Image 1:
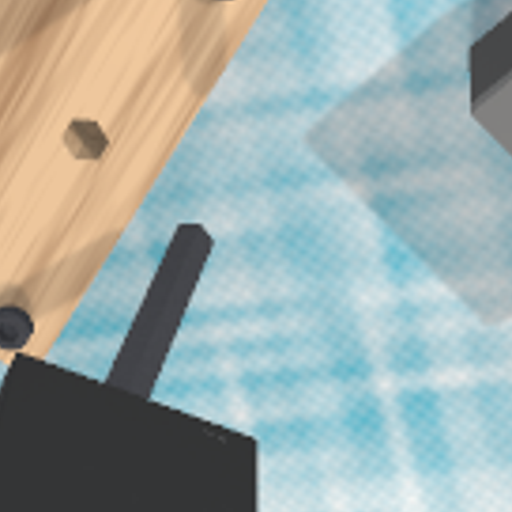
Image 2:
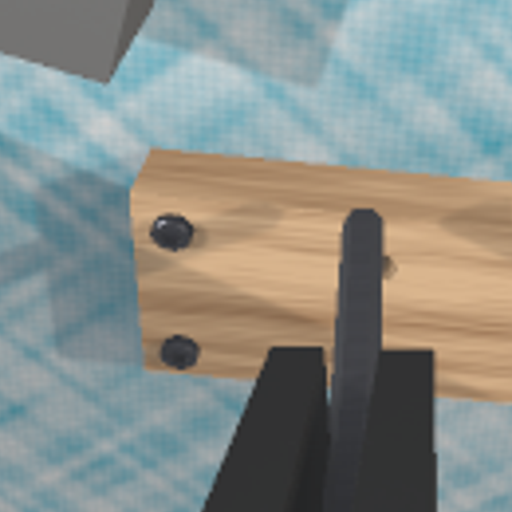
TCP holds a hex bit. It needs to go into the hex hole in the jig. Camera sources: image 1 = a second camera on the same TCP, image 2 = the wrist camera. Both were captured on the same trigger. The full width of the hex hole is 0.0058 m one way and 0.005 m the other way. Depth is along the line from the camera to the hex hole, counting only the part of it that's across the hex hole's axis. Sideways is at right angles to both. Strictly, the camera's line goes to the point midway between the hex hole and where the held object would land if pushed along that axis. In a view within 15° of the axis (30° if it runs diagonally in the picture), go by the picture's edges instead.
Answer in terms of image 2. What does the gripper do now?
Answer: Tilt the hex bit's rear end 7° left, pivoting on its tip. Twist it 5° clockwise, as seen from its rear end. Move the hex bit 0.003 m right and 0.016 m to the far side. Then push it straight in.
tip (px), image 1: [193, 238]
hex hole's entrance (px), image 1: [84, 140]
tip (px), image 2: [363, 220]
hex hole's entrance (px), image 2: [377, 269]
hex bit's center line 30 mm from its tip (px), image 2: [352, 458]
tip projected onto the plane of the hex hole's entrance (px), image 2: [372, 178]
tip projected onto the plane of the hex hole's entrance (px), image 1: [207, 204]
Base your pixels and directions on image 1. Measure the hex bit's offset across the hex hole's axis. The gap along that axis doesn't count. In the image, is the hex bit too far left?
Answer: No
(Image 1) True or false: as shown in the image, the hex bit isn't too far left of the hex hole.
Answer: True
